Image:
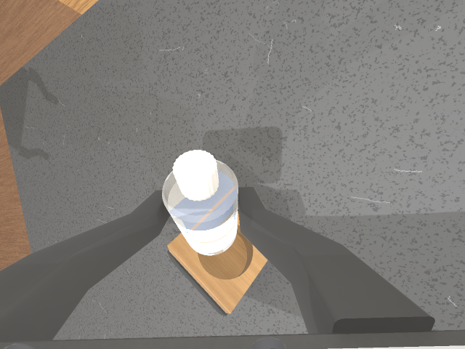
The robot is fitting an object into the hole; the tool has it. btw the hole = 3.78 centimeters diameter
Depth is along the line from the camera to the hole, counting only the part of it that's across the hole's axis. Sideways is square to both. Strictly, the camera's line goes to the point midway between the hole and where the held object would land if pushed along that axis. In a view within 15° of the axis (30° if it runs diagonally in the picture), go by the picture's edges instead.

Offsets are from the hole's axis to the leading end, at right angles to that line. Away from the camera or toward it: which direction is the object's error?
Away from the camera.

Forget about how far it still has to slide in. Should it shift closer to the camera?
Yes

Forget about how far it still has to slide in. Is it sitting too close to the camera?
No

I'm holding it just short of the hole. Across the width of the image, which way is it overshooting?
To the left.

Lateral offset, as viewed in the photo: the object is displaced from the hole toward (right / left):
Left

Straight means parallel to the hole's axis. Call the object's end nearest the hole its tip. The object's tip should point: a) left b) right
a

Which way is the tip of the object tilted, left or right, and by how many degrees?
Right, 11 degrees
